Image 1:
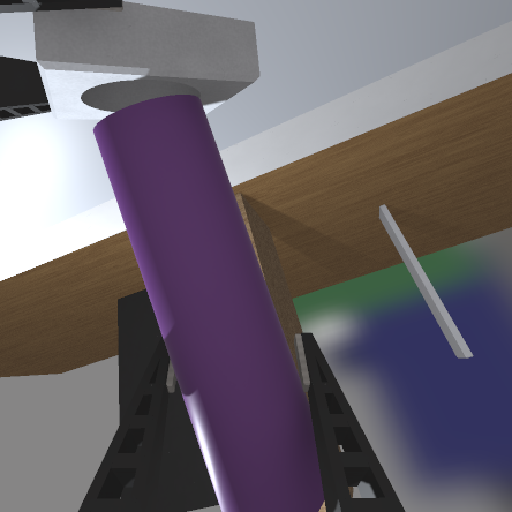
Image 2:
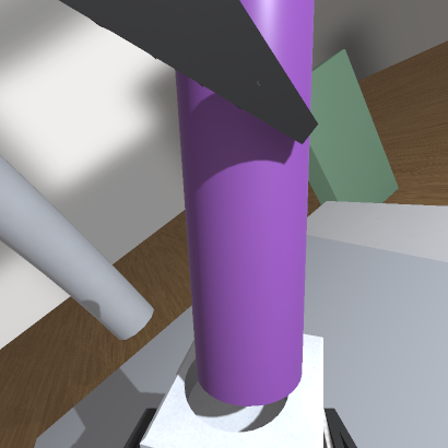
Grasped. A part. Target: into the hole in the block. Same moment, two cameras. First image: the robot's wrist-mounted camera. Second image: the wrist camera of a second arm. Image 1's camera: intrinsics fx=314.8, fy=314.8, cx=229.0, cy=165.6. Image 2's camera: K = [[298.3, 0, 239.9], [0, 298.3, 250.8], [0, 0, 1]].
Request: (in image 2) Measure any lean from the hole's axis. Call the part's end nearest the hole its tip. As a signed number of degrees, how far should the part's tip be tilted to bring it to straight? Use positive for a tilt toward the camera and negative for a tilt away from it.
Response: -14°
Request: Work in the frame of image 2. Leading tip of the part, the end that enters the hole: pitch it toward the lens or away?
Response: Away
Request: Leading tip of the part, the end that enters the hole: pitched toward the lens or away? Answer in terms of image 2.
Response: Toward the lens
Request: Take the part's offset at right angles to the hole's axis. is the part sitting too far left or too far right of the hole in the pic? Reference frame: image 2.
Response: too far right
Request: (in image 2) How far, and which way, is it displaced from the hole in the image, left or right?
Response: 4 mm right
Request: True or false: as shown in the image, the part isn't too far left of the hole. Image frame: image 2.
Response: True
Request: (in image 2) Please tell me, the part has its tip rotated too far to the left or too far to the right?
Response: Too far to the right.
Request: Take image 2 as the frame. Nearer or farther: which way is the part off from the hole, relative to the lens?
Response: Farther
